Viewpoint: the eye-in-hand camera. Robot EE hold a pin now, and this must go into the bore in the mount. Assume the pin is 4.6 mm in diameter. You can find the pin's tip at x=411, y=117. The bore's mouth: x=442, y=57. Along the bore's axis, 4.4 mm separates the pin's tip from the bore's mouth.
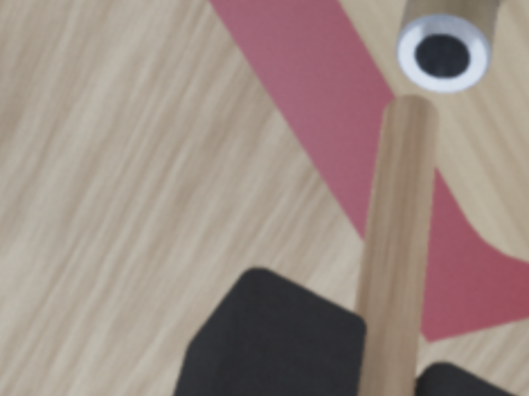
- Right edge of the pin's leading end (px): x=439, y=122
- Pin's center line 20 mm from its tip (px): x=391, y=281
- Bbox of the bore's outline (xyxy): [413, 33, 471, 80]
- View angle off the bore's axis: 38°
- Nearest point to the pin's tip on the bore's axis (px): x=436, y=90
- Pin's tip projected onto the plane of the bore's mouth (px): x=418, y=83
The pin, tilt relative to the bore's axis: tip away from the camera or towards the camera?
Away
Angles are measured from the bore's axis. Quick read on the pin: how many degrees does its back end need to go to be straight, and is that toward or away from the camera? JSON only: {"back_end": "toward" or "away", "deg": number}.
{"back_end": "away", "deg": 6}
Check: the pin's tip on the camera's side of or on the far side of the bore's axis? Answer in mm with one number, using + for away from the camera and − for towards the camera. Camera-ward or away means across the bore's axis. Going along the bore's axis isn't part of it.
3.3
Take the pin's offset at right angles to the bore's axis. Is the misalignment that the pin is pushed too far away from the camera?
Yes
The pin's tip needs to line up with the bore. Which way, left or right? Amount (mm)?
1.5 mm right
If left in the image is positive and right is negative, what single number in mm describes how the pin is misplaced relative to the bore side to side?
+1.5 mm
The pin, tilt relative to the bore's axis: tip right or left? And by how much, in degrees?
3° left
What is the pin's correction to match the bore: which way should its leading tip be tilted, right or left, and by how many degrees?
Right, 3 degrees
